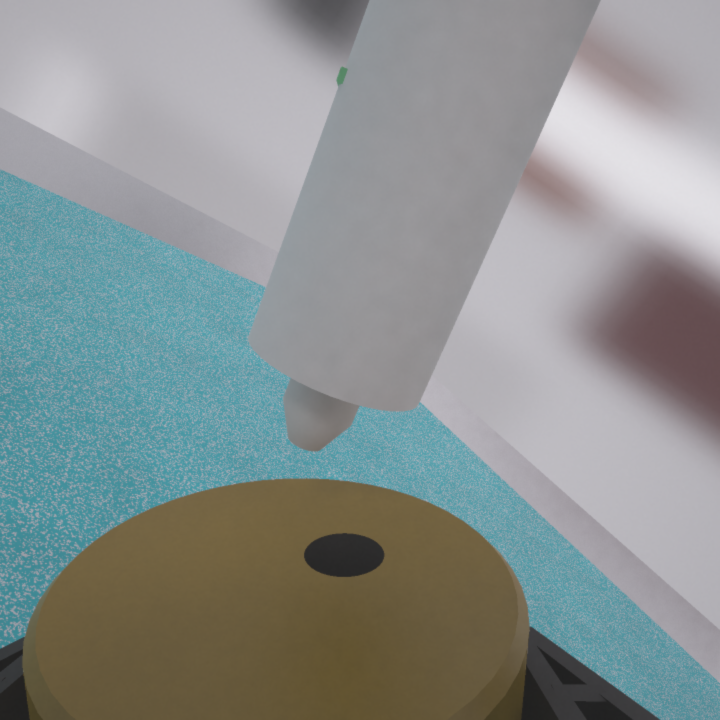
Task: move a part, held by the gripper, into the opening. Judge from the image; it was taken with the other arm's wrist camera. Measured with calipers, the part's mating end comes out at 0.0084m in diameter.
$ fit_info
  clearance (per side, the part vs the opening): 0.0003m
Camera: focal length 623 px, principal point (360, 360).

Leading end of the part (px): (304, 441)
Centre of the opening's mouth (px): (344, 553)
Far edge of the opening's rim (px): (343, 533)
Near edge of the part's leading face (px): (304, 449)
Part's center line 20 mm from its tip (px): (369, 281)
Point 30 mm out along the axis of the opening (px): (346, 288)
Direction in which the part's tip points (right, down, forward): [-0.37, 0.89, 0.25]
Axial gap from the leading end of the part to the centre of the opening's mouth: 0.0116 m
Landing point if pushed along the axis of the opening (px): (305, 532)
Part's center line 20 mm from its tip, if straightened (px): (303, 267)

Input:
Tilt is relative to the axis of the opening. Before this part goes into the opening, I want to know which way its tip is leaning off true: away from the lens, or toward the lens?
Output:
Away from the lens

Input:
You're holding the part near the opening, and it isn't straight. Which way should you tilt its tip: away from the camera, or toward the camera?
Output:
toward

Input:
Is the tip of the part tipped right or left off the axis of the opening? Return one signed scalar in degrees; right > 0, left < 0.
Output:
-21

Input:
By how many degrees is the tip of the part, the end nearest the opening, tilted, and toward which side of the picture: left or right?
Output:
21° to the left

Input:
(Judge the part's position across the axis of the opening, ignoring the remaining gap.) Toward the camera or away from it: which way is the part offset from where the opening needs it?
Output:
Away

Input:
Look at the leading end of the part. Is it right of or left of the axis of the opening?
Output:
Left

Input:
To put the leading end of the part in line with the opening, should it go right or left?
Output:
Right
